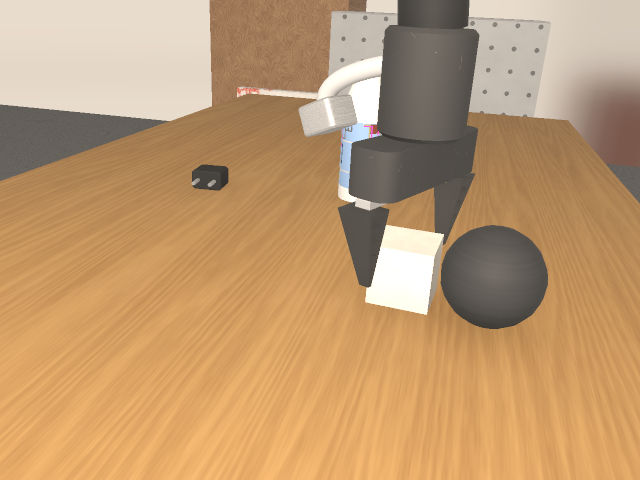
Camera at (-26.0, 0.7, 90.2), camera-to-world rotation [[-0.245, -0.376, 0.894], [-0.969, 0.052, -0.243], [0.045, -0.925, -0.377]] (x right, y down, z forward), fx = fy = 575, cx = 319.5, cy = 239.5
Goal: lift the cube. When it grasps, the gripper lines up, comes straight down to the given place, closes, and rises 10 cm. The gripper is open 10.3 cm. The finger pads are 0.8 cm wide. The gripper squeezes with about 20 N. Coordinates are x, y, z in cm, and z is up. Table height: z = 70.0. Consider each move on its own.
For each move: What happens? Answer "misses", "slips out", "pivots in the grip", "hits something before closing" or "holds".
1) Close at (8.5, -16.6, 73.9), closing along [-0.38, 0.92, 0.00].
slips out
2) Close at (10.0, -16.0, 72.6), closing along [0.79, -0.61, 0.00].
holds
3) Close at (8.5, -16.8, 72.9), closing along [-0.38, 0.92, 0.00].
slips out
